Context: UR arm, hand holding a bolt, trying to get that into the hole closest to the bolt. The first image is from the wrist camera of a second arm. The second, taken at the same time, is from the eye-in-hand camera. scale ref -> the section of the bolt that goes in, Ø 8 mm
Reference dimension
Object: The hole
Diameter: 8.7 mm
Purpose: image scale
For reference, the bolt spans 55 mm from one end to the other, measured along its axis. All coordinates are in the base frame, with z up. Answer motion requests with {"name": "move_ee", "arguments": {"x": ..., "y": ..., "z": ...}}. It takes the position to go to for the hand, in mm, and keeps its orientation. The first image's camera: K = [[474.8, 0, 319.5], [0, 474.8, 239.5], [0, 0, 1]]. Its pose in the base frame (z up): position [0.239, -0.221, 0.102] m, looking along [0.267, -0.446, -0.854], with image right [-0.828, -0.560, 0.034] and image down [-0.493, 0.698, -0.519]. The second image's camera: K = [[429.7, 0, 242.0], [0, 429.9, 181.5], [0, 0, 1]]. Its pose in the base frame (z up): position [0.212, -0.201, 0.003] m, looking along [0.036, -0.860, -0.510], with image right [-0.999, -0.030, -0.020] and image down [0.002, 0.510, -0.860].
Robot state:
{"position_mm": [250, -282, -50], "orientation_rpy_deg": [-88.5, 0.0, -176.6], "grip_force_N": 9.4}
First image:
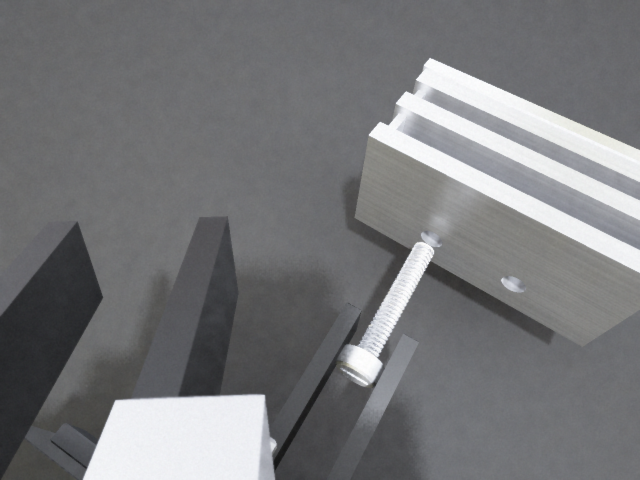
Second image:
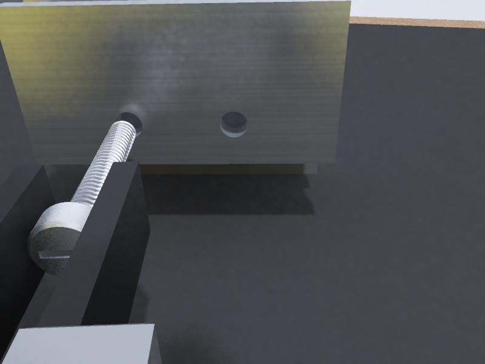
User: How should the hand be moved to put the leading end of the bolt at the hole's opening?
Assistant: {"name": "move_ee", "arguments": {"x": 250, "y": -287, "z": -50}}
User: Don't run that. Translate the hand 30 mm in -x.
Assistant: {"name": "move_ee", "arguments": {"x": 220, "y": -282, "z": -50}}
